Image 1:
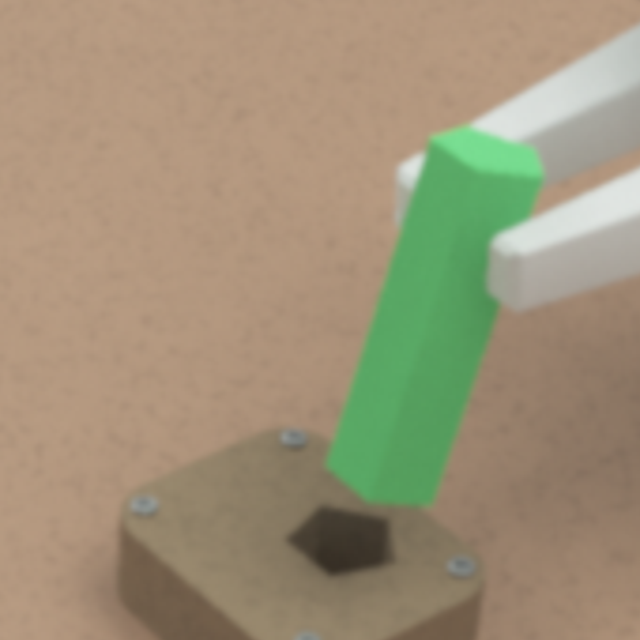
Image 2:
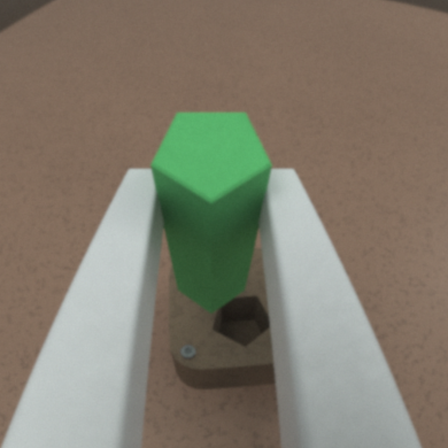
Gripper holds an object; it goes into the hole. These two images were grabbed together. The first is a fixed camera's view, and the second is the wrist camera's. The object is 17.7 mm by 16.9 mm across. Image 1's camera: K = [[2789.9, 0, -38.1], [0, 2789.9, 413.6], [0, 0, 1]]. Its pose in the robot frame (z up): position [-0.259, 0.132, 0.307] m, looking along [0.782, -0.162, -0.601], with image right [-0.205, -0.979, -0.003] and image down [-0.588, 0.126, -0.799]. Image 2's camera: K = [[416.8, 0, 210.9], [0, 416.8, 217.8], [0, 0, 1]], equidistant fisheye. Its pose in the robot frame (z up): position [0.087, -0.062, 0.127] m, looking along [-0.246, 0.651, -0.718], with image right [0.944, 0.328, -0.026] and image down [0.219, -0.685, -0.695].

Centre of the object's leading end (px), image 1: [382, 480]
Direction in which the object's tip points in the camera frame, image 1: [-0.21, 0.87, 0.45]
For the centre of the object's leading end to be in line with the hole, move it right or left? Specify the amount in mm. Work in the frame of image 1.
Left, 5.0 mm
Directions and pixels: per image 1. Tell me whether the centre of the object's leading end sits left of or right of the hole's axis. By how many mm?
Right, 5.0 mm
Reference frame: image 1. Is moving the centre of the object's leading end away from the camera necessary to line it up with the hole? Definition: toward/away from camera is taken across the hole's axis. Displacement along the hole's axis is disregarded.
Yes
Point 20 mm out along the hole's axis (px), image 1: [354, 443]
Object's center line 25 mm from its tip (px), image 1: [428, 340]
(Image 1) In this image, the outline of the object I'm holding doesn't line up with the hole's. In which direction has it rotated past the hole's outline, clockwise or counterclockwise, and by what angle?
Clockwise, 4°.
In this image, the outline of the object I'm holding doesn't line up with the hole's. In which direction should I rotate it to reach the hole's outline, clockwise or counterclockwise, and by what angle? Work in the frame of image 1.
Counterclockwise, 4°.
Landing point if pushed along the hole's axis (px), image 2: [212, 316]
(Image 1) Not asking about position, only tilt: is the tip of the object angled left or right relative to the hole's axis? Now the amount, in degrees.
Left, 11°
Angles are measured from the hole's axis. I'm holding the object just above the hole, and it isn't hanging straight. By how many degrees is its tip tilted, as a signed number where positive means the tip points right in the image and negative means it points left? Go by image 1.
-11°
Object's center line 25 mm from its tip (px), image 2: [211, 240]
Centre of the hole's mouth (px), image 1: [344, 540]
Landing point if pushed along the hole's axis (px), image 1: [372, 572]
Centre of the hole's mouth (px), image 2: [241, 318]
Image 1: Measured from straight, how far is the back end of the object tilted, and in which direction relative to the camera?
11°, away from the camera
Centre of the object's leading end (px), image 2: [211, 280]
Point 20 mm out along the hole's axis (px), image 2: [244, 280]
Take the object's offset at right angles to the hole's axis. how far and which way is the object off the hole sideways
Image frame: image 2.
8.8 mm left
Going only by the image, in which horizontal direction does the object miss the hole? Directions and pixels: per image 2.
Leftward
